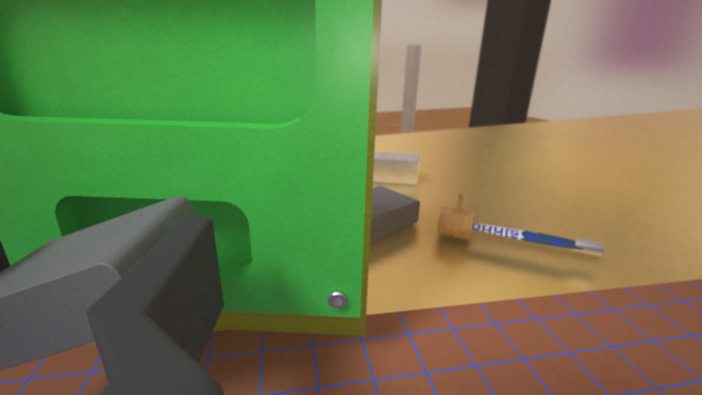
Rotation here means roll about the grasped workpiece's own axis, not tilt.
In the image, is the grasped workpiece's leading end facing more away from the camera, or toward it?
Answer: Away
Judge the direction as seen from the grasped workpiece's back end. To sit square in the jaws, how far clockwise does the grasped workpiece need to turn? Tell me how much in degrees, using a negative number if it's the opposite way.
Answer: 21
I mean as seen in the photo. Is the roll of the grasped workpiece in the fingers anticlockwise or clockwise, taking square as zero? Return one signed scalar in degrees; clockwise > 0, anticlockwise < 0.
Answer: -21
